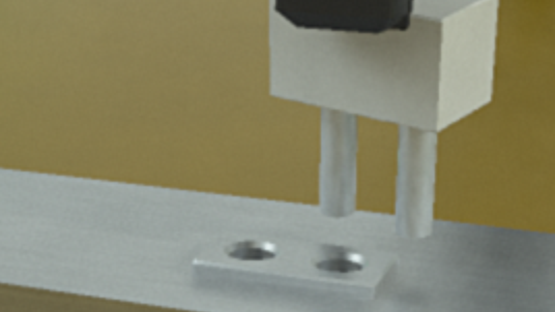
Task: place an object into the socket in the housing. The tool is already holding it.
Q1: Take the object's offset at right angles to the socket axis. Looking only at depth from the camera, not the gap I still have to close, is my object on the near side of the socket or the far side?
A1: It's on the far side.
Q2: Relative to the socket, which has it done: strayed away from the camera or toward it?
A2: away
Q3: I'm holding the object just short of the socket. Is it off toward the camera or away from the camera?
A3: It's off away from the camera.
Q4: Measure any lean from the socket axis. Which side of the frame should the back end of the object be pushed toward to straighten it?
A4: Right
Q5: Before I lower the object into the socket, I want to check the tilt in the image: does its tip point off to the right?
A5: Yes
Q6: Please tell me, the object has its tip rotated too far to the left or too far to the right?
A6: Too far to the right.
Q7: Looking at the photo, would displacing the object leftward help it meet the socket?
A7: Yes
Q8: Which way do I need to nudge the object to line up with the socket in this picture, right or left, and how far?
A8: Left, 10.3 mm
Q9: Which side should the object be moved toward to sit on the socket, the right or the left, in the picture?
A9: left
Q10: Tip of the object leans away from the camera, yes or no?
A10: Yes
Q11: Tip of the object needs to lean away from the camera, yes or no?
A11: No
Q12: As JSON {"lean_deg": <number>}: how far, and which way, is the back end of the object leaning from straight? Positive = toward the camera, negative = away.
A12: {"lean_deg": 6}
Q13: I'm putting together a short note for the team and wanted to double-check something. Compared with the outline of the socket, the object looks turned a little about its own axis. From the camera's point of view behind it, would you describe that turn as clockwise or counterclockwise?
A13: Clockwise
